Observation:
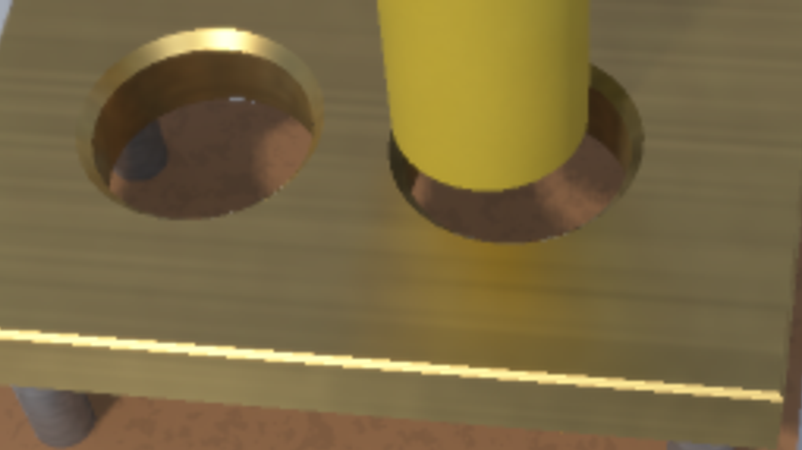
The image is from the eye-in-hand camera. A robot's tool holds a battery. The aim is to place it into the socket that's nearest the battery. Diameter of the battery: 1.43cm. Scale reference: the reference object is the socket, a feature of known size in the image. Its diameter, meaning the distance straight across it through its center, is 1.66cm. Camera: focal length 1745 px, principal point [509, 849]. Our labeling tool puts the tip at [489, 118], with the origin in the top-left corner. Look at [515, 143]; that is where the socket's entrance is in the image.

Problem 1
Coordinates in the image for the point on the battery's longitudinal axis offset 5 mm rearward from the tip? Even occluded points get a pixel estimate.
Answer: [487, 63]
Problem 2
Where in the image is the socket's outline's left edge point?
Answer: [401, 153]
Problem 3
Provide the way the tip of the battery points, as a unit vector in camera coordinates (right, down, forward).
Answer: [0.03, 0.39, 0.92]
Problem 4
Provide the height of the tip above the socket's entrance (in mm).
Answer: 0 mm
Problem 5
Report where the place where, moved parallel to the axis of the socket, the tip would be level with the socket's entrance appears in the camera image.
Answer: [490, 122]
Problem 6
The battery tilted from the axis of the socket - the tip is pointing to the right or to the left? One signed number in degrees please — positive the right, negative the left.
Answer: -2
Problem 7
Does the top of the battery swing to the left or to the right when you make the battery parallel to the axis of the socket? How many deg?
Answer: left, 2°
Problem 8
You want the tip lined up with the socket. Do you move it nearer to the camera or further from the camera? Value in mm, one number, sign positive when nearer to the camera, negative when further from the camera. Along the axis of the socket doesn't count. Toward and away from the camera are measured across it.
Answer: 2
